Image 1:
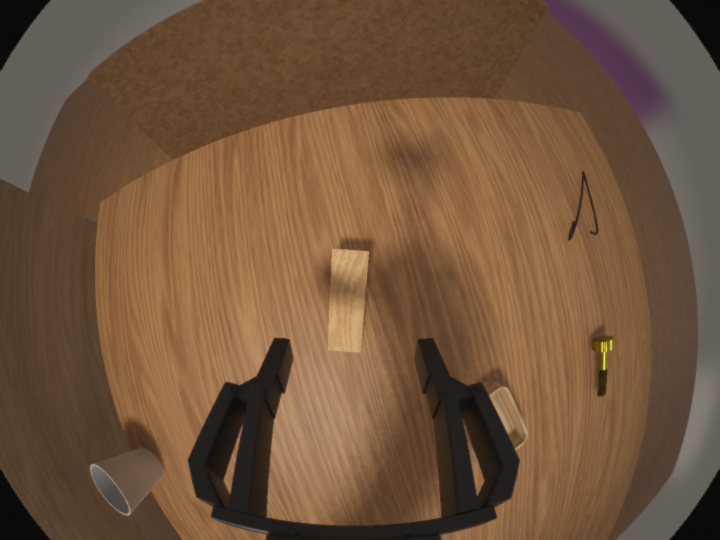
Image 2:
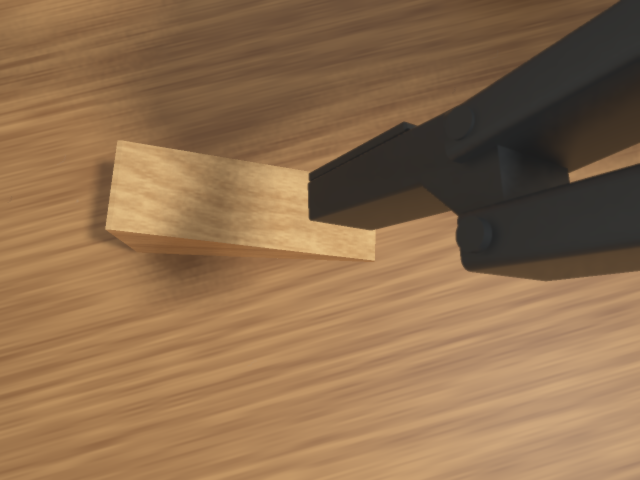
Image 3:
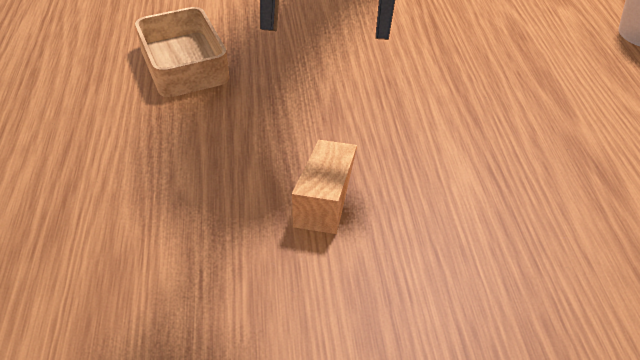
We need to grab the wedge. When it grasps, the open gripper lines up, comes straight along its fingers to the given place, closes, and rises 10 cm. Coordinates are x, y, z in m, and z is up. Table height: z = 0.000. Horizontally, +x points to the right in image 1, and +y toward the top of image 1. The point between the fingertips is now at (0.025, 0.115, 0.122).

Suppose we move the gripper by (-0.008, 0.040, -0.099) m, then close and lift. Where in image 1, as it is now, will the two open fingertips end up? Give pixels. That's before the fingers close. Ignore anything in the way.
(308, 291) and (382, 291)

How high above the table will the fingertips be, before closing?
0.024 m

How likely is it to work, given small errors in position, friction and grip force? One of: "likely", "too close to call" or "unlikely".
likely

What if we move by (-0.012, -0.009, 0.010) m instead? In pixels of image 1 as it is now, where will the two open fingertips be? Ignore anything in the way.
(267, 365) and (398, 368)

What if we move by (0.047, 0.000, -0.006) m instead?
(373, 348) and (482, 342)

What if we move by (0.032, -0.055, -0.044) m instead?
(349, 409) and (440, 404)

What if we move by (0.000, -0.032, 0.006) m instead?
(290, 403) and (415, 404)
